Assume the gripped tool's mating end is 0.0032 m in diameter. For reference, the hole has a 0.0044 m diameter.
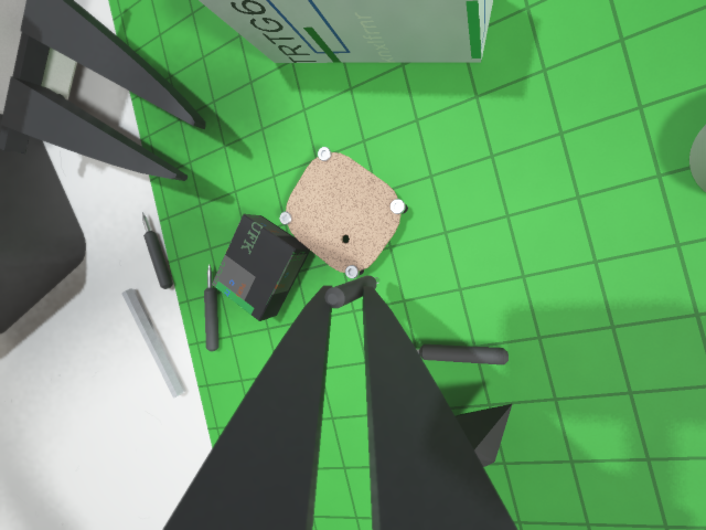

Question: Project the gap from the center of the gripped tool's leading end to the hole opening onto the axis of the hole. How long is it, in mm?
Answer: 1.2 mm
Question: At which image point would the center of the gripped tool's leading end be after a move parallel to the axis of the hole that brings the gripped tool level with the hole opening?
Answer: (380, 278)
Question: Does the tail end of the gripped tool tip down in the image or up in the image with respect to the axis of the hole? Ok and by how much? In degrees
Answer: 1° down
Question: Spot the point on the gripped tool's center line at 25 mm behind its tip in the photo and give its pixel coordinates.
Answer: (361, 287)
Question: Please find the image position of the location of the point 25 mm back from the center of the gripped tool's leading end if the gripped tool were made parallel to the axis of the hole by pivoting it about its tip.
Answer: (362, 285)
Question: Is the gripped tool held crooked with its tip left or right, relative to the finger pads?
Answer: Right
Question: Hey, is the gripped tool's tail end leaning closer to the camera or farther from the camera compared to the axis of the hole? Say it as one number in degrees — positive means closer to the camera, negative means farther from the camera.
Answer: -1
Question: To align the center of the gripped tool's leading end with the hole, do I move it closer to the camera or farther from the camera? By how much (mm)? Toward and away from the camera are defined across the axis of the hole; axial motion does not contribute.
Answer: 14.9 mm farther
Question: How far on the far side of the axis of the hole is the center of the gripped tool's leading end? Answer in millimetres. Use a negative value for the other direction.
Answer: -14.9
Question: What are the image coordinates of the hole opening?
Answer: (345, 239)
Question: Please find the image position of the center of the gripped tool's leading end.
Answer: (379, 279)
